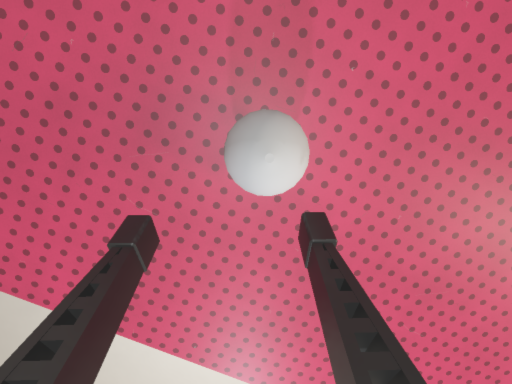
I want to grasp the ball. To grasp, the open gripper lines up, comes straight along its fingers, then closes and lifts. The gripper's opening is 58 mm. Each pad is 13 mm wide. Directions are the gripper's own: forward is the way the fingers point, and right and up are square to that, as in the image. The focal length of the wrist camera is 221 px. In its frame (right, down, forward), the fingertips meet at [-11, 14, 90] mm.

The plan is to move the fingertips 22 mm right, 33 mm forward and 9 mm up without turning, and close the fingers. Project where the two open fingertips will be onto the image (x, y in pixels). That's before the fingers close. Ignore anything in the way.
[218, 169] and [332, 168]

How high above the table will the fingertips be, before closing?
23 mm

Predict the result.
It's held firmly, and lifts cleanly.
